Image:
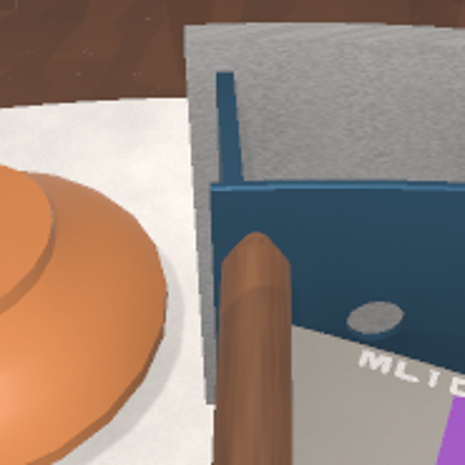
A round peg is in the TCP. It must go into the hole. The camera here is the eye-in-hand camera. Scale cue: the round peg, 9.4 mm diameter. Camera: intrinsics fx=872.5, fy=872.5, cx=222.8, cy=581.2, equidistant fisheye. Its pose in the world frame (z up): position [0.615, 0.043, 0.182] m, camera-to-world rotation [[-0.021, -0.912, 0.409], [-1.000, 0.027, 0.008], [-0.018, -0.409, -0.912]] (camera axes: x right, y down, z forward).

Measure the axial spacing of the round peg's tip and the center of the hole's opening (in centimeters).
0.49
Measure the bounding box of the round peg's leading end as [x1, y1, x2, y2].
[243, 232, 269, 250]
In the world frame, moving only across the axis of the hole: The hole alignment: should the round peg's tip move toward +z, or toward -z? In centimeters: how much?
2.36 cm -z
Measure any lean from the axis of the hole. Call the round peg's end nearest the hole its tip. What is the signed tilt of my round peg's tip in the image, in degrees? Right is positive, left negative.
4°
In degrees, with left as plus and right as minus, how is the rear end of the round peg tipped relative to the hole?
+4°
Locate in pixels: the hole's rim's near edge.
(374, 302)
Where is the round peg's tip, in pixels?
(256, 241)
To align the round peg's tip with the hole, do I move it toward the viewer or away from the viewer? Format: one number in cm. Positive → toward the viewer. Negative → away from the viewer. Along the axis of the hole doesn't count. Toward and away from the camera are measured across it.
-2.68
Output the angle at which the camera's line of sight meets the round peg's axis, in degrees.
44
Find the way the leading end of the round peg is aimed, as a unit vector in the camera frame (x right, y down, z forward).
[0.03, -0.91, 0.41]
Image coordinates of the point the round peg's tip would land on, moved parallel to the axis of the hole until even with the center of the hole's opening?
(254, 218)
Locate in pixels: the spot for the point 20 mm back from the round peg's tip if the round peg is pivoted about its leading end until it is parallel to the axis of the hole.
(266, 349)
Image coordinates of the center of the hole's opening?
(376, 321)
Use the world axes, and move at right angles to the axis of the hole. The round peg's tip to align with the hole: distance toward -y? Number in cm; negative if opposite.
2.05
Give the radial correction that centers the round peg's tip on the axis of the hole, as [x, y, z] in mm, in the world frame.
[0.4, -20.5, -23.6]
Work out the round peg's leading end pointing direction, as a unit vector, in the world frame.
[1.00, -0.06, 0.00]
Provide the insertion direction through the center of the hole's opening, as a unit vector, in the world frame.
[1.00, 0.02, 0.00]
